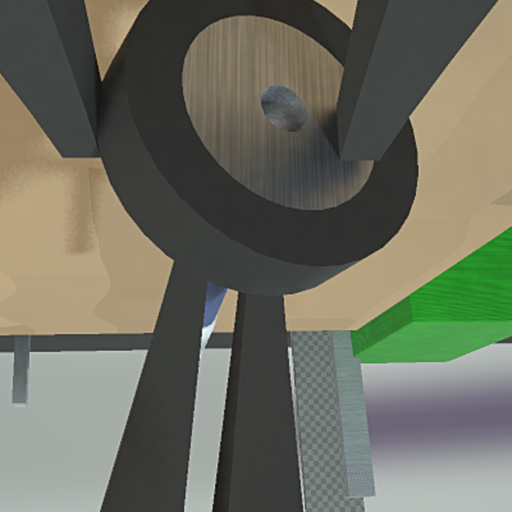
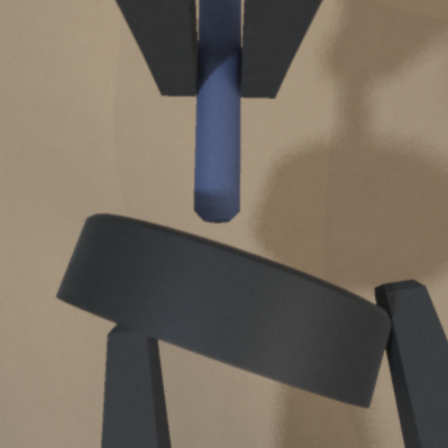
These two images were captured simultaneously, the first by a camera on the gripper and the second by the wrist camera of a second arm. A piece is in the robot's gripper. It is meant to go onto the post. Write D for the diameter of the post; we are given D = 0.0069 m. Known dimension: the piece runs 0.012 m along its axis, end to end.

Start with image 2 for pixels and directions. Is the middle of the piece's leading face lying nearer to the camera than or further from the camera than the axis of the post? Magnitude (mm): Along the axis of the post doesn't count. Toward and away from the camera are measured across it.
Nearer, 0.2 mm
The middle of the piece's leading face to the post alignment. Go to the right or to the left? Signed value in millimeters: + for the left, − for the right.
+2.9
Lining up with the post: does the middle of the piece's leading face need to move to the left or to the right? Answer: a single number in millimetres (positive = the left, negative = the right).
+2.9
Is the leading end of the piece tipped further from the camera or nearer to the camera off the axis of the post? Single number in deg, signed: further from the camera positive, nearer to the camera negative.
-1
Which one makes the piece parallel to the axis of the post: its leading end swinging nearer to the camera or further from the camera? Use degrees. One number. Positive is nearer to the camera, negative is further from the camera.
-1
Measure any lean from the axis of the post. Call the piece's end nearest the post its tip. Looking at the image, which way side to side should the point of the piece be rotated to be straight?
Left
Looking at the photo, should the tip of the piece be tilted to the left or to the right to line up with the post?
To the left.
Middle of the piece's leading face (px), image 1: (241,151)
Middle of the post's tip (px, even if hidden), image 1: (252,176)
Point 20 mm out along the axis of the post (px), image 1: (282,98)
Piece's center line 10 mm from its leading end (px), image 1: (276,116)
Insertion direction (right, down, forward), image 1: [-0.15, 0.44, 0.89]
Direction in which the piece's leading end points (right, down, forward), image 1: [-0.44, 0.39, 0.81]
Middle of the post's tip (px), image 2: (216,220)
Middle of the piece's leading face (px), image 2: (236,267)
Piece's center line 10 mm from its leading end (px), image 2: (213,336)
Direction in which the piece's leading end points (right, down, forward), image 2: [0.32, -0.92, 0.23]
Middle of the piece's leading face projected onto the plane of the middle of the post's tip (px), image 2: (236,220)
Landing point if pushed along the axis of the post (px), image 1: (233,175)
